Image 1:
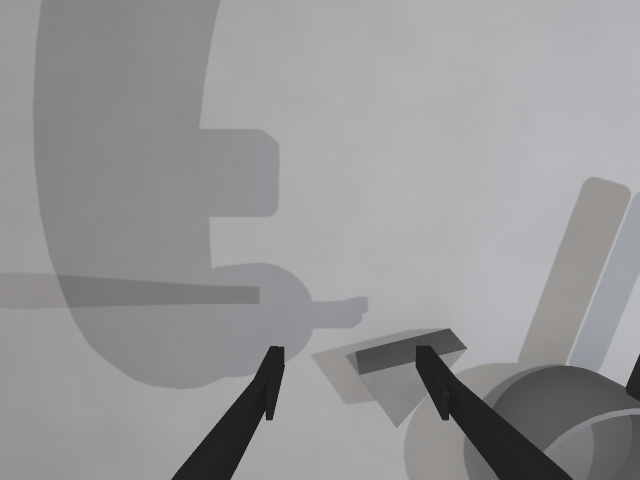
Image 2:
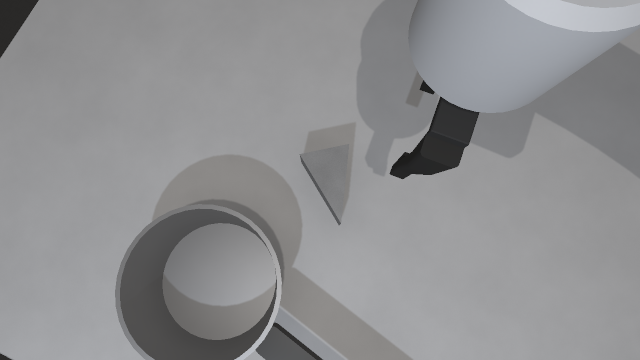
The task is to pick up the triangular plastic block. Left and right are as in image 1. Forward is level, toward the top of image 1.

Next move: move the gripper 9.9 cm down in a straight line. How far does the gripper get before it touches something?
About 9.1 cm
